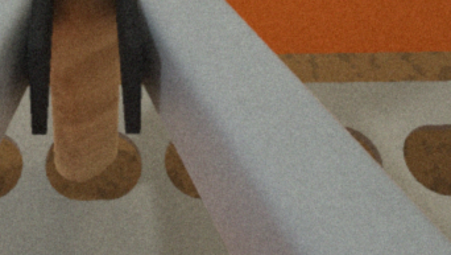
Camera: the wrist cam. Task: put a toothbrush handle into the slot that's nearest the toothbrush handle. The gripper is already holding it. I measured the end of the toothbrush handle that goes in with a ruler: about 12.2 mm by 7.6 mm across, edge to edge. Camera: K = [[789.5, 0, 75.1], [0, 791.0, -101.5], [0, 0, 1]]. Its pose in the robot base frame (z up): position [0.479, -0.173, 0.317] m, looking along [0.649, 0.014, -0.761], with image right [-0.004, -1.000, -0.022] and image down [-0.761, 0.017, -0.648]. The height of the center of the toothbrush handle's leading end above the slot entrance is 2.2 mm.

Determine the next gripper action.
Swing the toothbrush handle's tail end 10° toward the viewer, pivoting on its lower end. Roll it 30° clockwise, as seen from its tail end. Then push it straight in.

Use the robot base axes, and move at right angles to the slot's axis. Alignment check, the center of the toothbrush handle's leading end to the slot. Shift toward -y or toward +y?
-y

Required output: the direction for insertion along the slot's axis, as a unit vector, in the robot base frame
[0.00, 0.00, -1.00]

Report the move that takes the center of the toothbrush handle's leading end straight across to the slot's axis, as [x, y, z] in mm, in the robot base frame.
[1.7, -1.4, 0.0]

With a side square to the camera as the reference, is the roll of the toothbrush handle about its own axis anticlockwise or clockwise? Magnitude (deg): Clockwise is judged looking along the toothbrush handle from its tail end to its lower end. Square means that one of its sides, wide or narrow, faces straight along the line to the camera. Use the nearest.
30° anticlockwise

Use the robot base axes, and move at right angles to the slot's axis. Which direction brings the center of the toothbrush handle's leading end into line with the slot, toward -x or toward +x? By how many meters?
0.002 m +x
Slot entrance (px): (93, 163)
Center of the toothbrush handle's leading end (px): (86, 167)
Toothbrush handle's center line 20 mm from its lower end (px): (85, 103)
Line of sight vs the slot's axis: 22°
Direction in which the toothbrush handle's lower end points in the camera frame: [0.02, 0.77, 0.64]
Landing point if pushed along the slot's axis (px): (86, 172)
